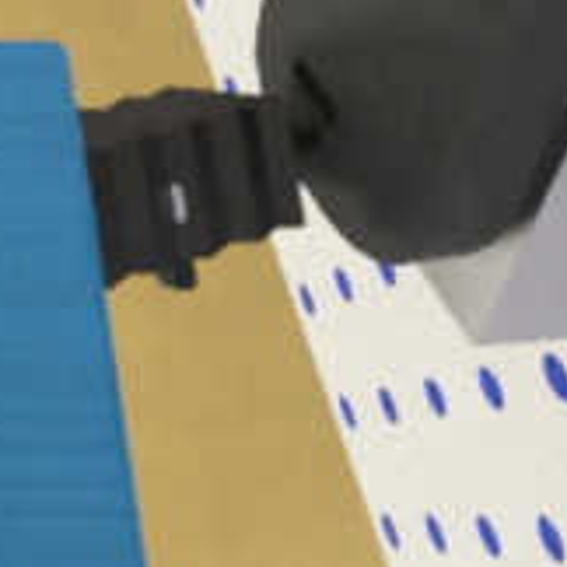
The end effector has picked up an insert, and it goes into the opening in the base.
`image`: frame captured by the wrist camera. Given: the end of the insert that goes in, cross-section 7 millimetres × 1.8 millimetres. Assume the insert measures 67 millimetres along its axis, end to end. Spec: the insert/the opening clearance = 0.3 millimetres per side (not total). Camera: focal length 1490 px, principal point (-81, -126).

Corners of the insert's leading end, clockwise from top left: (271, 121), (320, 127), (323, 147), (275, 140)
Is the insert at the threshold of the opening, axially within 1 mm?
Yes
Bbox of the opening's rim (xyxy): [291, 54, 338, 132]
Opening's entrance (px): (314, 92)
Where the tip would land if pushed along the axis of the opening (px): (303, 133)
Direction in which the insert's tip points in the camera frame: [0.90, -0.16, 0.40]
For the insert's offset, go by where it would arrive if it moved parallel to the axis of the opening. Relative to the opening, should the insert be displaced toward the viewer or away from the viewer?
Toward the viewer
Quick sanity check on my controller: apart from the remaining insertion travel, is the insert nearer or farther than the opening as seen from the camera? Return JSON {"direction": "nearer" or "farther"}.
{"direction": "farther"}
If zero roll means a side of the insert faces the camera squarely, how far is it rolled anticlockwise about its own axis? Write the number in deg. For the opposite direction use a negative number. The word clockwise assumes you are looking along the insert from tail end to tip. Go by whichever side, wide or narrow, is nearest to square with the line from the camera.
-14
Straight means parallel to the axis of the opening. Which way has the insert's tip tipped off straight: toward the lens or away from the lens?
Away from the lens, by 6°.
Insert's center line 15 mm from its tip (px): (157, 173)
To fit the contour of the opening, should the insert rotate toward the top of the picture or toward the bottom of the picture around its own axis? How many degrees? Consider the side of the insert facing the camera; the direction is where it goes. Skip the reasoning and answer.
Down, 38 deg
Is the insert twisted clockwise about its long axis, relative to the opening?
No
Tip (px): (297, 134)
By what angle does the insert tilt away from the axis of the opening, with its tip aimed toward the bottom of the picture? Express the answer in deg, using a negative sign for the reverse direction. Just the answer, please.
-7
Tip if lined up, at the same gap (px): (307, 93)
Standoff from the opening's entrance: 0.06 cm
